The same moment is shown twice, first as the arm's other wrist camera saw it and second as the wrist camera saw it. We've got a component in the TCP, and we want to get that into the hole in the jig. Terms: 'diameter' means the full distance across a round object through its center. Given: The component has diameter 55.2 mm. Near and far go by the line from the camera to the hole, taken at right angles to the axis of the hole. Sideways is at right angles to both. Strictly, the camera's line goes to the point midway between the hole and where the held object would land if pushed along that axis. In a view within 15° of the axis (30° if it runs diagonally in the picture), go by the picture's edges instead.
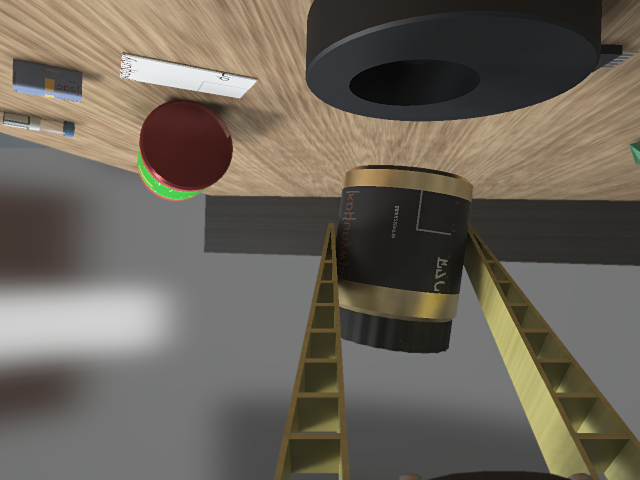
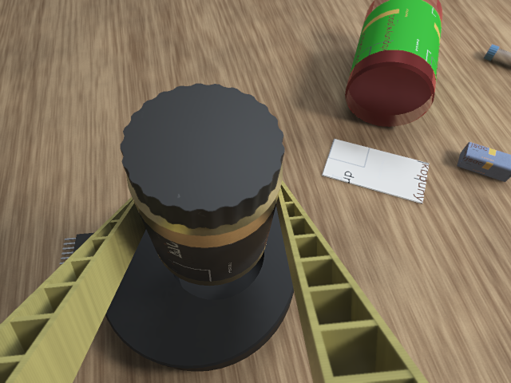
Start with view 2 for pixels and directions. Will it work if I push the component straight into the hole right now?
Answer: Not yet. Swing the component's tail end 6° left, pivoting on its leading end. Move the component 0.7 mm left and 6.0 mm to the far side. Then guide it straight in.
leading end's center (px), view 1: (407, 177)
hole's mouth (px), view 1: (412, 85)
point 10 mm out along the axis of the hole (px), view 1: (412, 108)
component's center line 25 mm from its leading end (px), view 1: (400, 234)
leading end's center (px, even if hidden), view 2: (211, 231)
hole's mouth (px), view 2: (217, 252)
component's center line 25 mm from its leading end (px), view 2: (209, 207)
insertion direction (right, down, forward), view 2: [0.04, 0.50, 0.87]
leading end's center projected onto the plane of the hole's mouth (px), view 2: (221, 260)
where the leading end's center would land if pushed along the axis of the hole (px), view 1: (410, 81)
